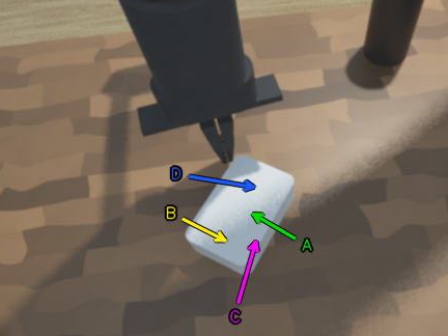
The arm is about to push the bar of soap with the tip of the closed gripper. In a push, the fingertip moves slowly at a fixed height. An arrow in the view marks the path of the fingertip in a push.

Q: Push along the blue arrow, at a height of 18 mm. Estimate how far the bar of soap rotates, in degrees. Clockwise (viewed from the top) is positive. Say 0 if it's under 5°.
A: 33

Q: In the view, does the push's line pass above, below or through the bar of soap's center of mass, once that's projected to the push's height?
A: Above it

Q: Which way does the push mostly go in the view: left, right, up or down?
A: right
